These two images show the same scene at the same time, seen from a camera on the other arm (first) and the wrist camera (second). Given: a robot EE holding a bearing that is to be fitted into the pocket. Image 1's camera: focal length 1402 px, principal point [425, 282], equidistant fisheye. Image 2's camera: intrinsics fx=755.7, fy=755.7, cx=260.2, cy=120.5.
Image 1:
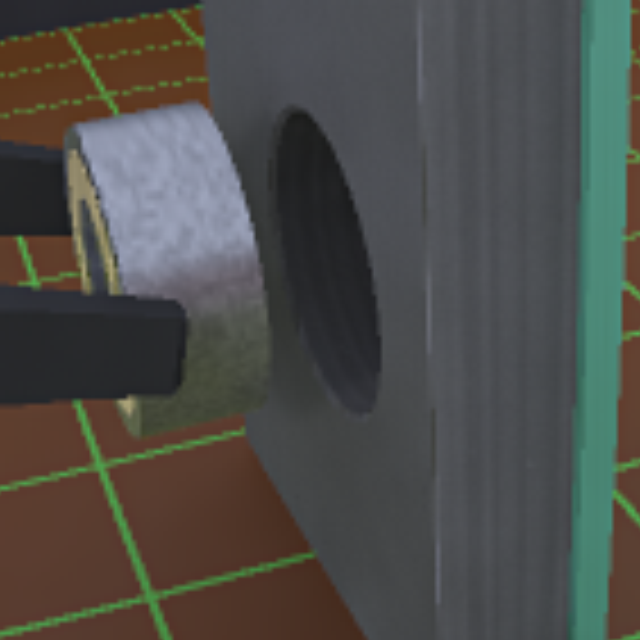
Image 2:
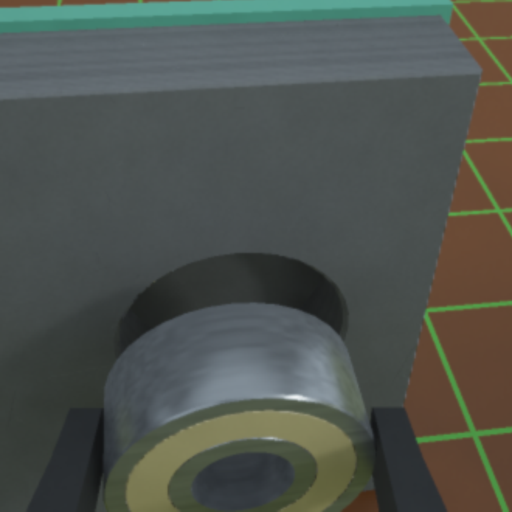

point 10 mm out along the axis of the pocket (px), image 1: [251, 280]
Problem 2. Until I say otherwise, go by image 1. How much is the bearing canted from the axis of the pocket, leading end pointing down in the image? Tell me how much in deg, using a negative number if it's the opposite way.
0
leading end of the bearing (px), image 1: [221, 256]
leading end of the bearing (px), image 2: [230, 387]
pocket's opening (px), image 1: [319, 265]
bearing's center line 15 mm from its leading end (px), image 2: [241, 467]
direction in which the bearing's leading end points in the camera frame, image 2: [-0.16, -0.57, 0.81]
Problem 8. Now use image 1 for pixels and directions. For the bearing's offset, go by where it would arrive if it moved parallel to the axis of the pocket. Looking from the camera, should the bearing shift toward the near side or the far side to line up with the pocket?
Near side
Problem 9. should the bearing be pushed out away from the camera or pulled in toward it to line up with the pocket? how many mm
pulled in toward the camera, 0.6 mm
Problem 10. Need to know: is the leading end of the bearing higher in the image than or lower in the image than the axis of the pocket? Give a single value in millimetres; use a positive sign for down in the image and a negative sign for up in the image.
-4.1
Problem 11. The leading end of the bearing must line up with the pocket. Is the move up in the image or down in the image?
down
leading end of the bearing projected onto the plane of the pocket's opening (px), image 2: [221, 327]
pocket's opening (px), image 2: [233, 338]
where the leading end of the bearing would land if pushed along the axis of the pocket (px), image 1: [312, 236]
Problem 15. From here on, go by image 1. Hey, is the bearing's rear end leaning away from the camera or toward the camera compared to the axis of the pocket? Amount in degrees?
0°
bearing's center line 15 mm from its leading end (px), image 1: [116, 279]
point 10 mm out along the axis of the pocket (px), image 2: [240, 381]
